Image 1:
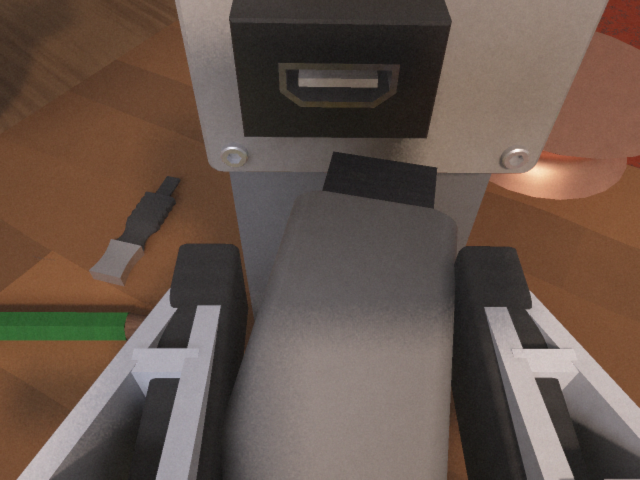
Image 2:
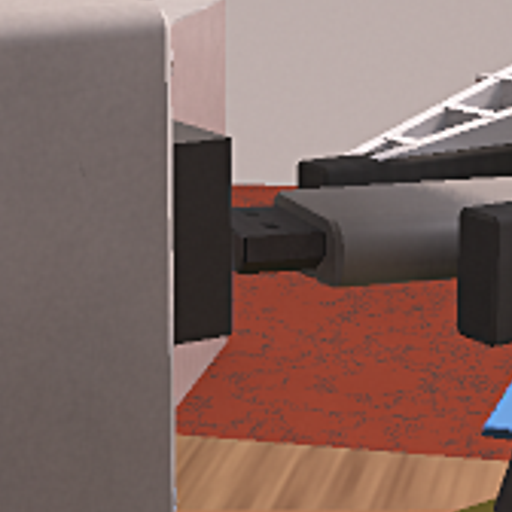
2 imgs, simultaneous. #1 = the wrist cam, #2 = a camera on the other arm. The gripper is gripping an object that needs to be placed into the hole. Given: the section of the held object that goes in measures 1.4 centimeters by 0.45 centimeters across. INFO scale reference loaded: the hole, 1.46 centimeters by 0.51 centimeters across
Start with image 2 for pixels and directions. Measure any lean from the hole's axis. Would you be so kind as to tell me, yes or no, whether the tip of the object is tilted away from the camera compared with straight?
Yes
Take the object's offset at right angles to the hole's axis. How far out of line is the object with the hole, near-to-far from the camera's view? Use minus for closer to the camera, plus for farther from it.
+8 mm
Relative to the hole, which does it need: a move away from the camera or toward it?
toward
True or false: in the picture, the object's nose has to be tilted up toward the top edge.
False
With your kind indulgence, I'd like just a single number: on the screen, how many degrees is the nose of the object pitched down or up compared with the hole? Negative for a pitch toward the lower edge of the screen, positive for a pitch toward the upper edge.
+4°
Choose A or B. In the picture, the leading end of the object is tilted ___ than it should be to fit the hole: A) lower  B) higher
B
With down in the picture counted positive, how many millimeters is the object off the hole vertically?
4 mm
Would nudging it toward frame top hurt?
No
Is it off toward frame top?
No
